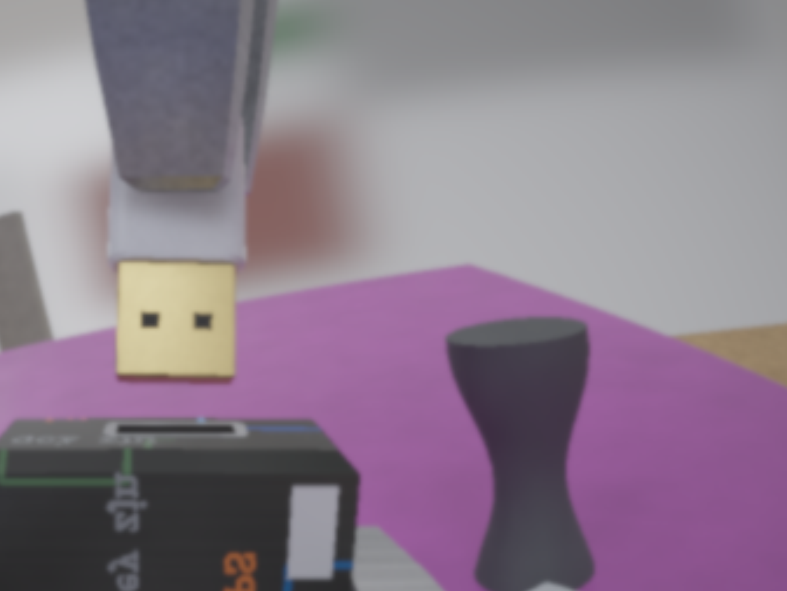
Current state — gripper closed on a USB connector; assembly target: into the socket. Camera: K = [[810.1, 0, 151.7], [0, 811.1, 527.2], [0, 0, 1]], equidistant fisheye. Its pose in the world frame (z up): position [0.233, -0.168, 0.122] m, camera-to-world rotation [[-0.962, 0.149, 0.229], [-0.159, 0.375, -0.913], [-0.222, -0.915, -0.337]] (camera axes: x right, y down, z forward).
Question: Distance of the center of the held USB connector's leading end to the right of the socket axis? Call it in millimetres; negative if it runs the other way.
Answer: -0.1

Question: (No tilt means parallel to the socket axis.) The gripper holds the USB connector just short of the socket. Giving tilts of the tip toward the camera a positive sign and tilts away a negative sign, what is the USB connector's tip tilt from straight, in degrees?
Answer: +19°

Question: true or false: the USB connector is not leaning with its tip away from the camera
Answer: true

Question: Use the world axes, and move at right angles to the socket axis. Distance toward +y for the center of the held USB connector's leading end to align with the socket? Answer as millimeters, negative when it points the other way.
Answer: 0.0

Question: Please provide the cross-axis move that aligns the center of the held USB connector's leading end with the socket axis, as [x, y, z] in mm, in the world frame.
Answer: [-0.1, 0.0, 0.0]

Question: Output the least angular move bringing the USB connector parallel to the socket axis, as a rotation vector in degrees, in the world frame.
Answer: [-19, -2, -4]

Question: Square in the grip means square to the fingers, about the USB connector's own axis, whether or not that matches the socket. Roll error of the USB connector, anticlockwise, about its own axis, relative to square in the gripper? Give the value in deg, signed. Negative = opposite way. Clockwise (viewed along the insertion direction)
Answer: 14

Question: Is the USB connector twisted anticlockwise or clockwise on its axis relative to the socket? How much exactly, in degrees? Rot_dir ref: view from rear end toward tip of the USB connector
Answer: anticlockwise, 1 deg

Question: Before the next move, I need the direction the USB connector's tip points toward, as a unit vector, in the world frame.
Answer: [0.16, 0.38, -0.91]

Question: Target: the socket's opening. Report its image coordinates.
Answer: [175, 429]

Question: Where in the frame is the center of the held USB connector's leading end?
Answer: [175, 380]

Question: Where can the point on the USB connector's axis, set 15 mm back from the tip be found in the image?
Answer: [176, 241]

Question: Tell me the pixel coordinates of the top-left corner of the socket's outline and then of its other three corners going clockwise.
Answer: [117, 424], [232, 424], [236, 434], [115, 434]

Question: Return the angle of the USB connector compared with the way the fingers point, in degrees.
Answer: 19 deg

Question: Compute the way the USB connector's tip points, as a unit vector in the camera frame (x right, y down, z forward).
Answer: [-0.02, 1.00, 0.00]

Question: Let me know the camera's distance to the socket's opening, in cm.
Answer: 8.4 cm

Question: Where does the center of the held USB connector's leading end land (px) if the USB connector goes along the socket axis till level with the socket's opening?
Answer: [174, 429]
